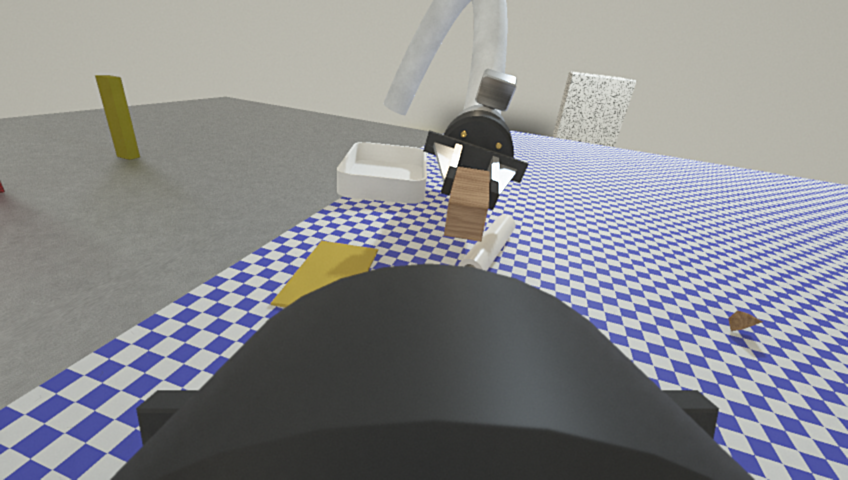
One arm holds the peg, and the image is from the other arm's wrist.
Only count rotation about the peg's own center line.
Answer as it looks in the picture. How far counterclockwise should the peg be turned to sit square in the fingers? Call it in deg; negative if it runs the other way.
-10
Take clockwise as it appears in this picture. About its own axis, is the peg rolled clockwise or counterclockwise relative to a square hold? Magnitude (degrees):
counterclockwise, 10°
